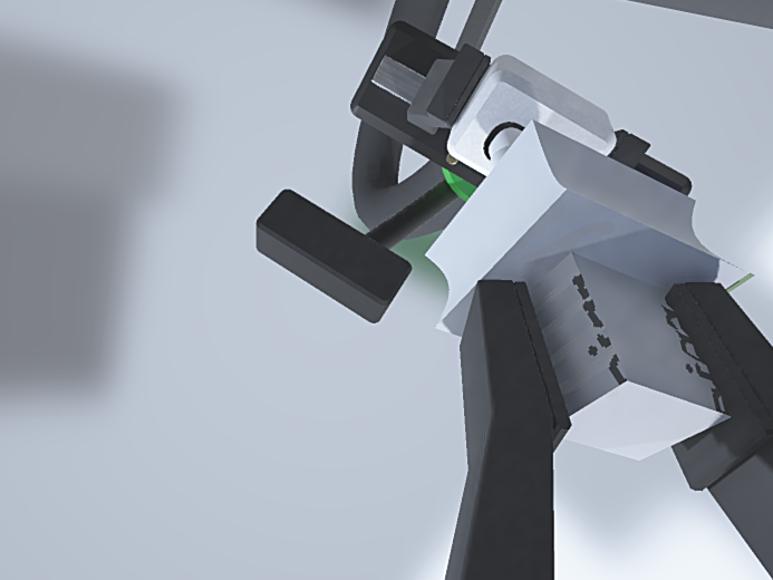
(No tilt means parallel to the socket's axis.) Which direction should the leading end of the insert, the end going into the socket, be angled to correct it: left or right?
right
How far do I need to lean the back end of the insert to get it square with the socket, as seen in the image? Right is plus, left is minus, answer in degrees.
-13°
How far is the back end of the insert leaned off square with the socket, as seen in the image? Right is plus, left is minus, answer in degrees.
13°
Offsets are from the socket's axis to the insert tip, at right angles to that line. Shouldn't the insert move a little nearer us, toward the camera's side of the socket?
No
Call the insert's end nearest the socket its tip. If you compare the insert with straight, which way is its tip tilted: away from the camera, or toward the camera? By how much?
Toward the camera, 10 degrees
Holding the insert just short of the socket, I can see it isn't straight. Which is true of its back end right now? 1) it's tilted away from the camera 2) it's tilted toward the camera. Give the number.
1
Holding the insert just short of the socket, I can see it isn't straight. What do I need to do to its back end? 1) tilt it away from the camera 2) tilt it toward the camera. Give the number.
2
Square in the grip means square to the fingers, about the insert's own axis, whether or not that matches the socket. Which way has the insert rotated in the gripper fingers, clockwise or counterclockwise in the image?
Clockwise
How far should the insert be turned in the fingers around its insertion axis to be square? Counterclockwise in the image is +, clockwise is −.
25°
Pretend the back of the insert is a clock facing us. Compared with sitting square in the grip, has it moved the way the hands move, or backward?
It has moved the way the hands move, 25°.
